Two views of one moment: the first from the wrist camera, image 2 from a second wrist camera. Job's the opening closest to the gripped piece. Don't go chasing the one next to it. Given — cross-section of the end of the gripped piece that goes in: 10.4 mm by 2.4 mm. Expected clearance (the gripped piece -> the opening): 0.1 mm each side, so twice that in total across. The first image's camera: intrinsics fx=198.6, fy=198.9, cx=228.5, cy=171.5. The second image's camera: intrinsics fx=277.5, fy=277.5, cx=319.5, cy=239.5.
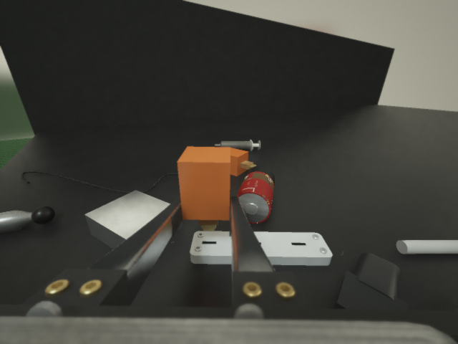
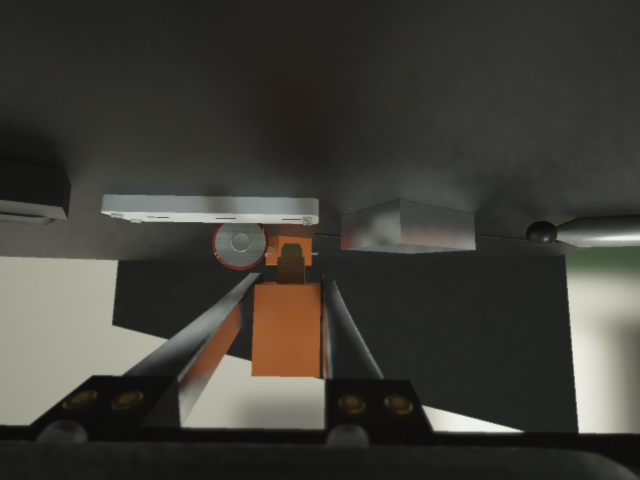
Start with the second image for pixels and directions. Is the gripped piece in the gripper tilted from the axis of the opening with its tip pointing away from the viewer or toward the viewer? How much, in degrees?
0 deg
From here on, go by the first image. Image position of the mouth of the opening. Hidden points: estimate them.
(209,242)
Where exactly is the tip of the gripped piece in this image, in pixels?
(208,229)
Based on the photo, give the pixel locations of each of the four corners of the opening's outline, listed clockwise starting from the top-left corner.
(202,241), (216,241), (216,244), (201,243)
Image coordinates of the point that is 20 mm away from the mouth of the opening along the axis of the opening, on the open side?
(208,220)
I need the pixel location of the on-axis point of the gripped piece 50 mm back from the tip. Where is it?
(206,165)
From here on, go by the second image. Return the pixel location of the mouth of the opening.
(292,219)
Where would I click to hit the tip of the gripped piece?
(292,243)
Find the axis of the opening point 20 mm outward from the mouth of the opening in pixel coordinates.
(291,260)
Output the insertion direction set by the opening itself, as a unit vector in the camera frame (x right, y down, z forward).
[0.02, -0.99, 0.11]
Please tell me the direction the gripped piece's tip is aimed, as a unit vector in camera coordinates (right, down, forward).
[0.02, -0.99, 0.11]
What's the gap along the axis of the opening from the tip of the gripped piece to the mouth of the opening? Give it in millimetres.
11.9 mm
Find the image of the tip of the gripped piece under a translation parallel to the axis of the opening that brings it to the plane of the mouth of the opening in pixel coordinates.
(292,219)
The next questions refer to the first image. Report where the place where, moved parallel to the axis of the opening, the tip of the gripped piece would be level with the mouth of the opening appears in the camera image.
(209,242)
